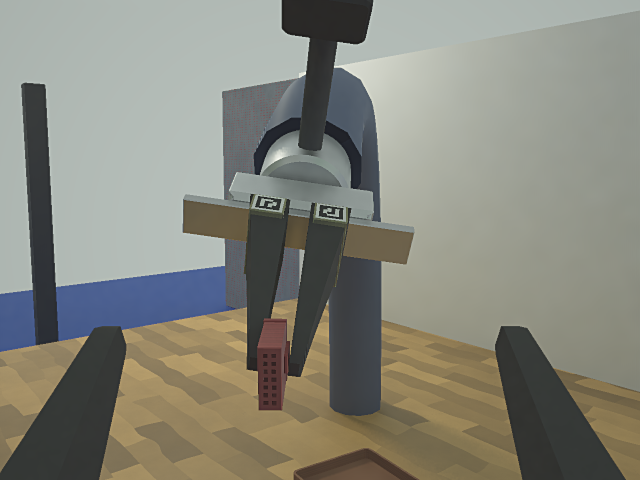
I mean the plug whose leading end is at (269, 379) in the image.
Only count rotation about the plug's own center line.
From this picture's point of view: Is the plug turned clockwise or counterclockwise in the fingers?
counterclockwise
